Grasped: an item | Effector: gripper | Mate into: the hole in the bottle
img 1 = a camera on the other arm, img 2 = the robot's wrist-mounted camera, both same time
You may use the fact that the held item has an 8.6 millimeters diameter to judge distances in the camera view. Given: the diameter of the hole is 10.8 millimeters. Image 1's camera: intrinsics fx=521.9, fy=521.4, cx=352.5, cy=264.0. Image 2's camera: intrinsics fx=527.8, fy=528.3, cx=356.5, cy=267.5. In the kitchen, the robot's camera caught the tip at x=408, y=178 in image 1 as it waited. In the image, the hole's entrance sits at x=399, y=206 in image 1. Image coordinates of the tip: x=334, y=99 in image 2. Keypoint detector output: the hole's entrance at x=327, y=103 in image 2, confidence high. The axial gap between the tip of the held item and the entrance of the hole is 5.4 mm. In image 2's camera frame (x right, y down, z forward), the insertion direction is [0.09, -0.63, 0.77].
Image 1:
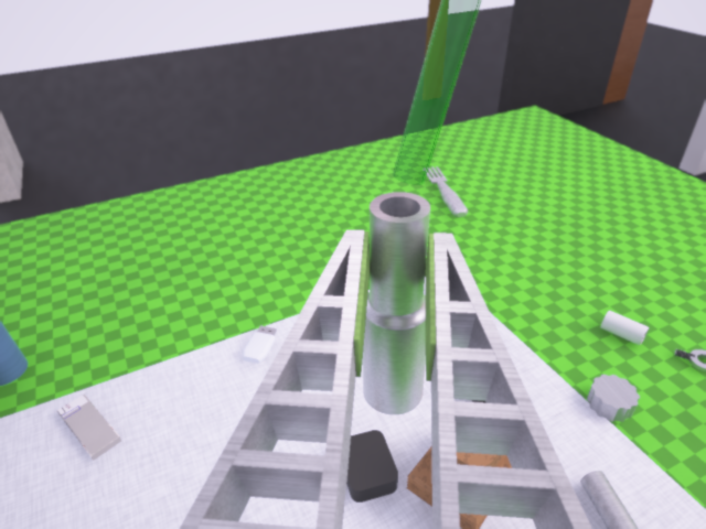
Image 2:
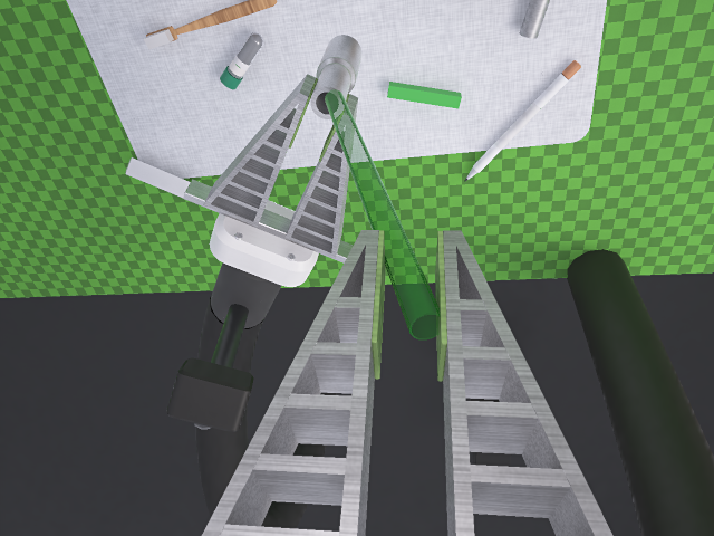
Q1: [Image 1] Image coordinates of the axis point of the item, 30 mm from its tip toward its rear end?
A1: x=443, y=59

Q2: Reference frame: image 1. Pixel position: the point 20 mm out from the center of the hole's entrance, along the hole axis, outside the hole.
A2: x=402, y=133

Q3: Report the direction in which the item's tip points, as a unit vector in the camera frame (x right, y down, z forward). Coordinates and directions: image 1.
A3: [-0.22, 0.84, 0.49]

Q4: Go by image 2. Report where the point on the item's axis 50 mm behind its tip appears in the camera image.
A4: x=353, y=146

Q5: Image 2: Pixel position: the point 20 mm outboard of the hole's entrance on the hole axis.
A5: x=321, y=121

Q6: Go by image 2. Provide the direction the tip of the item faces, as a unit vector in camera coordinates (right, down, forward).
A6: [-0.18, -0.60, 0.78]

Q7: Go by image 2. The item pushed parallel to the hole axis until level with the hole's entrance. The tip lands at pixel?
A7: x=335, y=94

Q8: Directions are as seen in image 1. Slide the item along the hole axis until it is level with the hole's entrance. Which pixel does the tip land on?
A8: x=407, y=196

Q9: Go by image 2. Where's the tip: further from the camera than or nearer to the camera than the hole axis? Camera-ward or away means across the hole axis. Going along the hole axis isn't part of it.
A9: Nearer

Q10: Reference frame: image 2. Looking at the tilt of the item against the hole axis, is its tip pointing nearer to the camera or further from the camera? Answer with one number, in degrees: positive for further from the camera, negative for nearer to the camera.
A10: 6

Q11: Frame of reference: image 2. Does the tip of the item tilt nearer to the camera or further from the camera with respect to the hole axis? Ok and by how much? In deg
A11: Further, 6 degrees

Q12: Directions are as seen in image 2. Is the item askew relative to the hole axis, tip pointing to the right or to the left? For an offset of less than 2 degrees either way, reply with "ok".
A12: Left
